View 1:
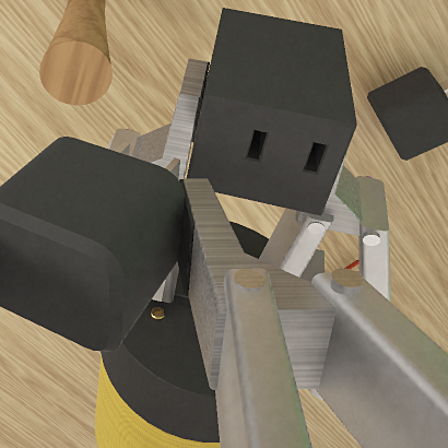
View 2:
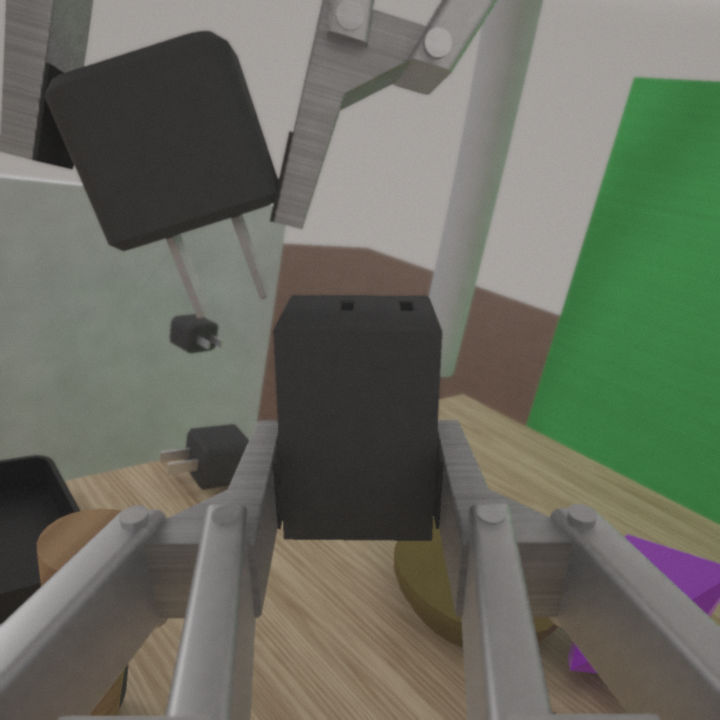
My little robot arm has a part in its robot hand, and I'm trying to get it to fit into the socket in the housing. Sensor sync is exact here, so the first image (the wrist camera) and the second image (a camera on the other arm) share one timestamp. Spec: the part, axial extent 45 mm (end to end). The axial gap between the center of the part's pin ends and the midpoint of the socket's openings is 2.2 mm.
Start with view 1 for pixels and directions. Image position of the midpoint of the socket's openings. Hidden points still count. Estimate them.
(285, 152)

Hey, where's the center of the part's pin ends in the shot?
(151, 161)

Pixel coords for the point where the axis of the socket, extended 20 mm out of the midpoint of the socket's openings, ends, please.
(285, 211)

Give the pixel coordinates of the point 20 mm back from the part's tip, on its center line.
(109, 208)

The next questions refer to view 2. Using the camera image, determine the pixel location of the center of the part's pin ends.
(234, 305)

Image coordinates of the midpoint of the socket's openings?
(376, 305)

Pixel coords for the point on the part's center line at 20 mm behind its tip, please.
(197, 205)

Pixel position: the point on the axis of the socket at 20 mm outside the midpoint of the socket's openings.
(377, 209)

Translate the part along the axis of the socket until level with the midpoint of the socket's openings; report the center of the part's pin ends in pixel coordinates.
(235, 316)

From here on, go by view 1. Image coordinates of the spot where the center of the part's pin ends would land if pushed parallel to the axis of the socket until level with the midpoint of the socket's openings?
(153, 155)

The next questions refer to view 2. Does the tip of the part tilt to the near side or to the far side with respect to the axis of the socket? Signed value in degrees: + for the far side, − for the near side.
-3

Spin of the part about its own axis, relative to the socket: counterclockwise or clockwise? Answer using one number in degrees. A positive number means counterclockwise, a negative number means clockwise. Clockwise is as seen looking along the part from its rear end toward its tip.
+6

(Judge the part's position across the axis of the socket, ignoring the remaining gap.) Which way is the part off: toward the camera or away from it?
Toward the camera, 6 mm.

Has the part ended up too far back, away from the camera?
No

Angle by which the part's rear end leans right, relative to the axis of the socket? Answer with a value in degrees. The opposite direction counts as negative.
-16
